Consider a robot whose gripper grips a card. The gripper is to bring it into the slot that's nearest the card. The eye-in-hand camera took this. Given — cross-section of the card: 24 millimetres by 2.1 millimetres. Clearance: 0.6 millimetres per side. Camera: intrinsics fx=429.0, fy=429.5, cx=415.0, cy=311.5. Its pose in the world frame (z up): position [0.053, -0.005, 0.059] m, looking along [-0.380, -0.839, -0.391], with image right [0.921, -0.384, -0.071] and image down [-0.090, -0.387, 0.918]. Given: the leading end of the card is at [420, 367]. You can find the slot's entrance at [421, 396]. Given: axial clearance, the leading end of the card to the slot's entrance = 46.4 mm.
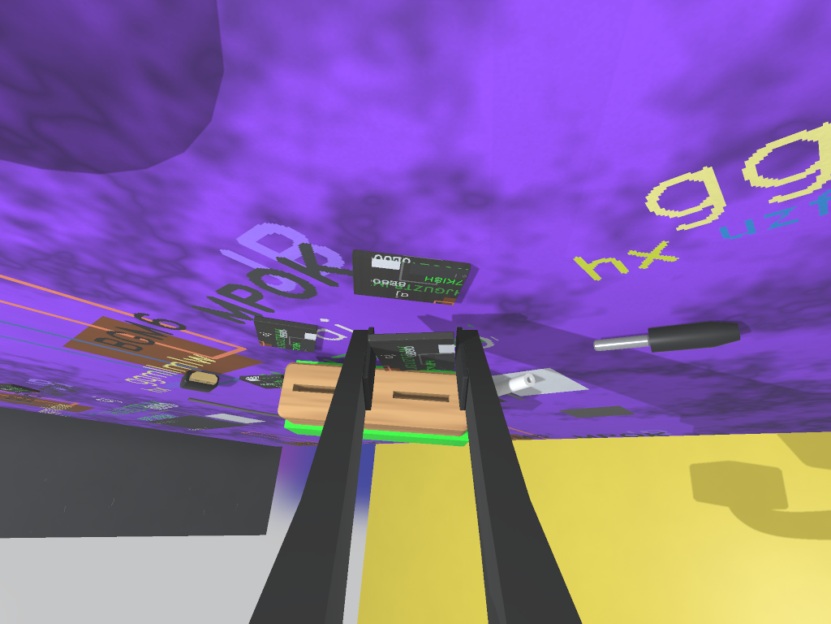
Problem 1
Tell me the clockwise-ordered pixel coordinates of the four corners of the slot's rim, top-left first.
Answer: [393, 390], [449, 394], [449, 402], [392, 398]
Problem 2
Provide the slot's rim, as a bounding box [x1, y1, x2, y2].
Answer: [392, 390, 449, 402]
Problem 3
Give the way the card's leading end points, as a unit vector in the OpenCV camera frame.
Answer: [0.09, 0.39, 0.92]
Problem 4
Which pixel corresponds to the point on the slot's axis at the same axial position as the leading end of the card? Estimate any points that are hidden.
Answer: [422, 368]
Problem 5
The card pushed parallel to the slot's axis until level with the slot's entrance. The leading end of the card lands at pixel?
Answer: [419, 395]
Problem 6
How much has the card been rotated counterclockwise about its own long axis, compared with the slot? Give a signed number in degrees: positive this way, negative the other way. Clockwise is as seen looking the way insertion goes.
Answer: 4
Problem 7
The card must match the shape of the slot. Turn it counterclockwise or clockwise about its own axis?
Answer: clockwise
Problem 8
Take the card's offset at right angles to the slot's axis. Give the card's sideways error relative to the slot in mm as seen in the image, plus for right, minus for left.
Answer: -0.9 mm
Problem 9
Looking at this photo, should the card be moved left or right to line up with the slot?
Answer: It should be moved right.
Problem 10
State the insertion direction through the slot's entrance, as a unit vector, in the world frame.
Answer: [-0.38, -0.92, 0.00]
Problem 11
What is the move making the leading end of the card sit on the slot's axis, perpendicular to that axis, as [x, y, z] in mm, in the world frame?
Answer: [0.8, -0.3, 0.2]
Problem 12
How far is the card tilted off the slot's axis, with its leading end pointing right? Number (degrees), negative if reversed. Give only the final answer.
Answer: 5
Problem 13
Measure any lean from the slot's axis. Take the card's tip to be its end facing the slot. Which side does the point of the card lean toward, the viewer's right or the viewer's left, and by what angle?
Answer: The viewer's right, 5°
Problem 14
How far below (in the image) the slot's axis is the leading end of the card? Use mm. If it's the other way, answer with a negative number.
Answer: -0.3
